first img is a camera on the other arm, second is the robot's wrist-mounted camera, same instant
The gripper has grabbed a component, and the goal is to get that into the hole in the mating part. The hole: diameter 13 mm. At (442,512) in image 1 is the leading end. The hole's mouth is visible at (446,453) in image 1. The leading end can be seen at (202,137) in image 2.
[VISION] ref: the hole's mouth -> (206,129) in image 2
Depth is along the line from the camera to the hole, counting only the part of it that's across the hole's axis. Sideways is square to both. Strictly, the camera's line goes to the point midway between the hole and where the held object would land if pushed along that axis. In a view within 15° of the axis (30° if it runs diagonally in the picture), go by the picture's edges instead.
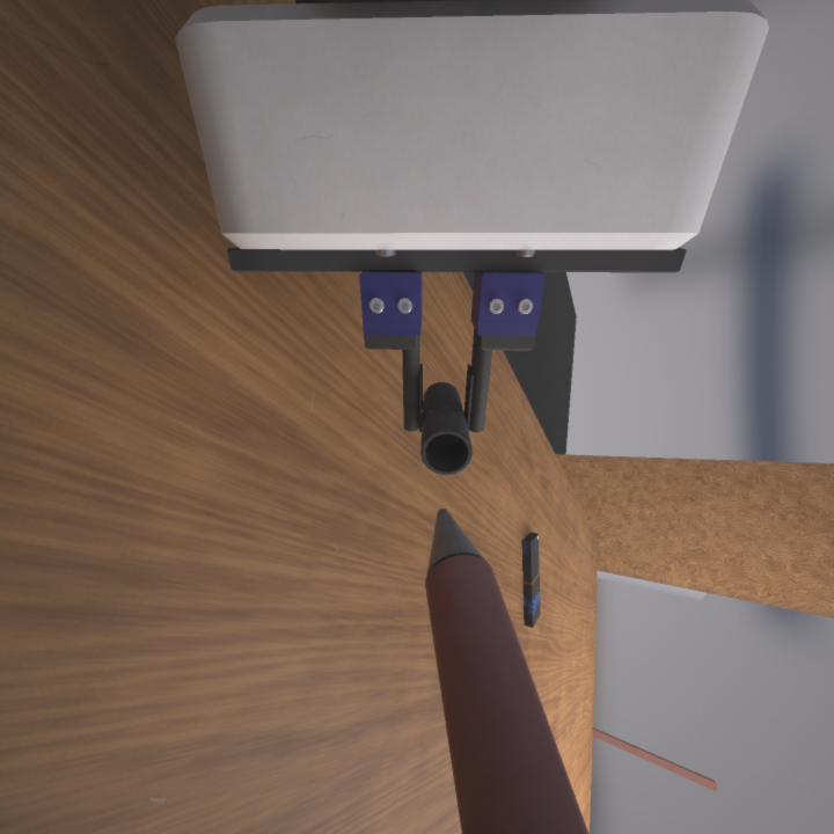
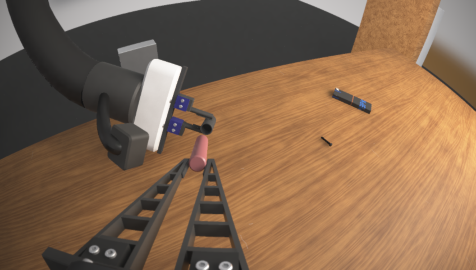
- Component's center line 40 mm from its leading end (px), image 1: (500,740)
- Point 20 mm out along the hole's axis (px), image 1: (450,493)
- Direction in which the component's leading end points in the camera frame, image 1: [-0.11, -0.45, 0.89]
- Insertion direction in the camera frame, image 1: [0.03, -0.40, 0.92]
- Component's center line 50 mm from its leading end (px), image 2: (200,148)
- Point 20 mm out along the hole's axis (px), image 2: (204,133)
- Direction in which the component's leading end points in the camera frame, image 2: [-0.11, -0.19, 0.98]
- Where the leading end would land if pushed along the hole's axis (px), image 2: (205,130)
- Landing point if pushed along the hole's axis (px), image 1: (439,453)

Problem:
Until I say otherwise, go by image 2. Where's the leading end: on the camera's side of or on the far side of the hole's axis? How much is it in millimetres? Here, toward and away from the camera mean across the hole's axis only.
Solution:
Far side, 2.3 mm

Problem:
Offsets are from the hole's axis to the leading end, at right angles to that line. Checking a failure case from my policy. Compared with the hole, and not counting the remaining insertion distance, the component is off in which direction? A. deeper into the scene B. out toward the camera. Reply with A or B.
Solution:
A

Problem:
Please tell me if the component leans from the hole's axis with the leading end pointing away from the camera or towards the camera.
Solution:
Away

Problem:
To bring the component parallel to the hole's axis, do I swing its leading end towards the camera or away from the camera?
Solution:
Towards

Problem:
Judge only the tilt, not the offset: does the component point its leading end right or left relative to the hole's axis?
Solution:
Left

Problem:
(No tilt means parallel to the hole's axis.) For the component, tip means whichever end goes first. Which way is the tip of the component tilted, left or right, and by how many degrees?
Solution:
Left, 2.8 degrees

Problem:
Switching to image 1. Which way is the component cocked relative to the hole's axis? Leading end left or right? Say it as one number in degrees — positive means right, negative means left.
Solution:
-7.9

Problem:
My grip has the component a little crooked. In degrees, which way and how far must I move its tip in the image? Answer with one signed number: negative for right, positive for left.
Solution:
-7.9°
